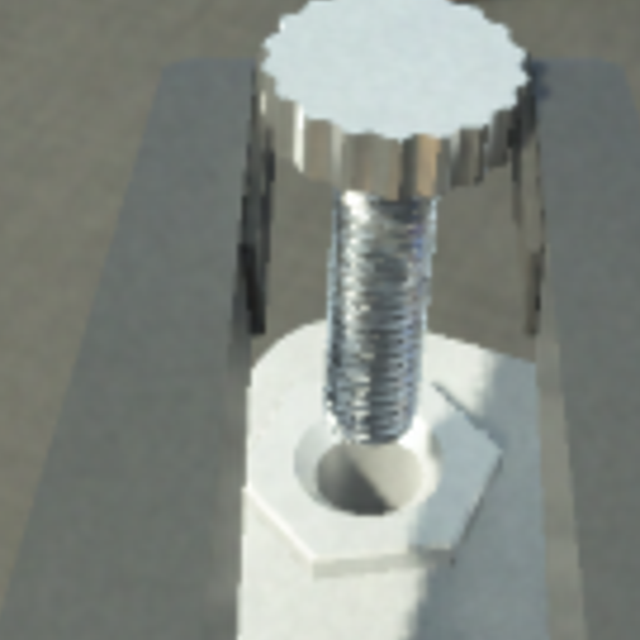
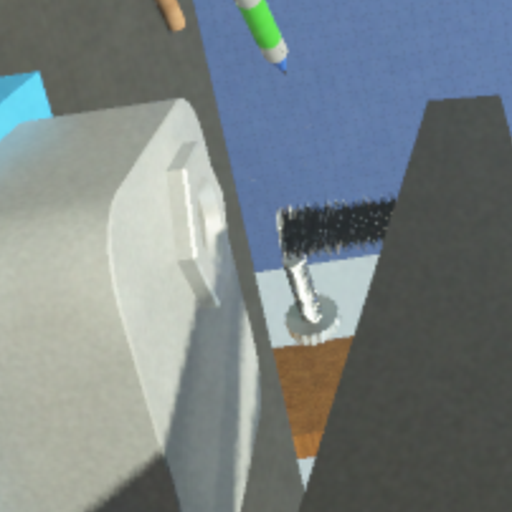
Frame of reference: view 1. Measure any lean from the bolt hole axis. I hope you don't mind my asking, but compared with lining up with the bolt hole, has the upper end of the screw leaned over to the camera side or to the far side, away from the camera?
Far side
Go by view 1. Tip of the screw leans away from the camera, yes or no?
No
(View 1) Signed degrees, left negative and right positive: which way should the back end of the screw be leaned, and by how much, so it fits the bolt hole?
-3°
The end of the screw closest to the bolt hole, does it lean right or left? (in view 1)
It leans left.
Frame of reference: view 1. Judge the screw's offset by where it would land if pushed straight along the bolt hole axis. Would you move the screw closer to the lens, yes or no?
No
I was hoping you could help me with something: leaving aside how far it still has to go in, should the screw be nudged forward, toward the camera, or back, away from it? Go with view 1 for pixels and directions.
back
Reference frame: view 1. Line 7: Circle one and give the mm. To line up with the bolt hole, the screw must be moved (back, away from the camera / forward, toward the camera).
Back, away from the camera, 4.2 mm
